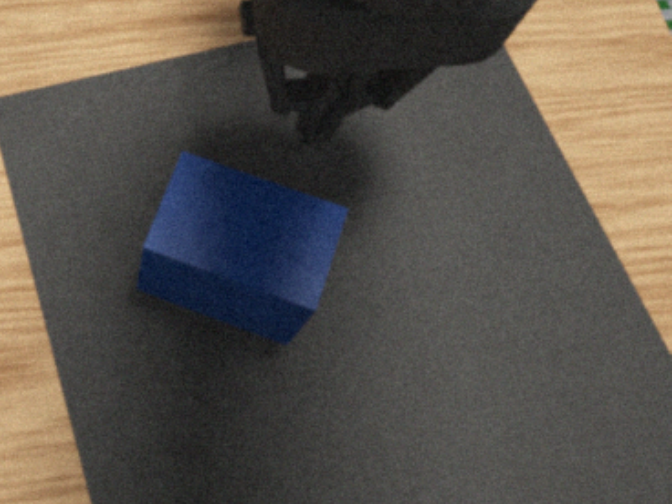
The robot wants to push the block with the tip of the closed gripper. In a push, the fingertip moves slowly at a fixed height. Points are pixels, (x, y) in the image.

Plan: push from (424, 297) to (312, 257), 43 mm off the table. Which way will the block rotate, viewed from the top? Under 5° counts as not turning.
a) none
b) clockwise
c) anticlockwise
a
